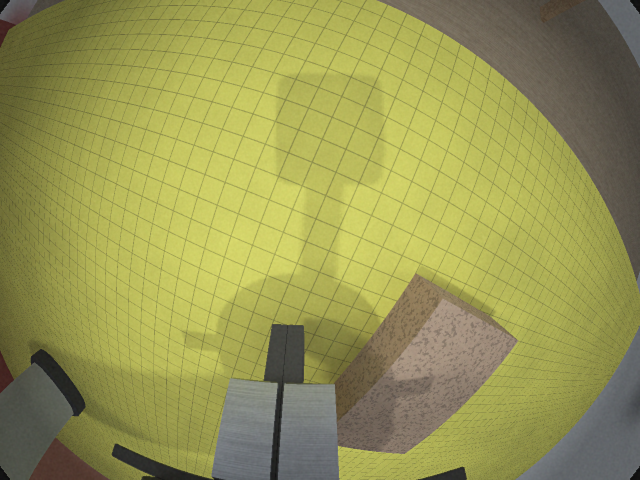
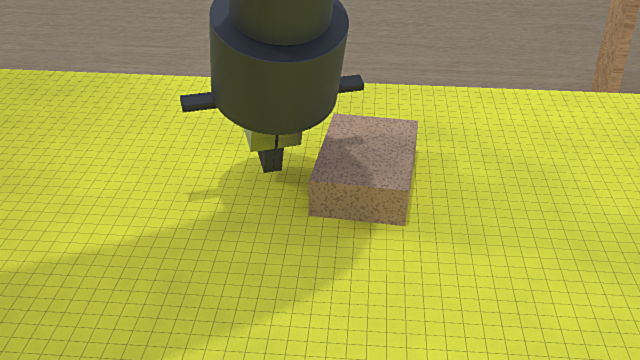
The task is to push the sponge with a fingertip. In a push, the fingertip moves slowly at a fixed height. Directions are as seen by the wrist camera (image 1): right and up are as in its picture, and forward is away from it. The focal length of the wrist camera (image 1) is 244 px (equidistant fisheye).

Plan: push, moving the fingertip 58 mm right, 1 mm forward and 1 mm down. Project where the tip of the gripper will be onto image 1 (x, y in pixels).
(414, 333)

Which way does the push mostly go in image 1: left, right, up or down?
right

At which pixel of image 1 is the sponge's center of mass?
(413, 383)

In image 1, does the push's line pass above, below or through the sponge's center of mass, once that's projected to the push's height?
Above it

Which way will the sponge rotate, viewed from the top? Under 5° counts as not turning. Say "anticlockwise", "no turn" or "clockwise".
clockwise

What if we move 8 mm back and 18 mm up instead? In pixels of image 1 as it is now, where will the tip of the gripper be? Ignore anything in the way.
(286, 302)

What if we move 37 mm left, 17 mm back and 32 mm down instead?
(209, 407)

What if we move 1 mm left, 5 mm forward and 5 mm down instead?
(289, 344)
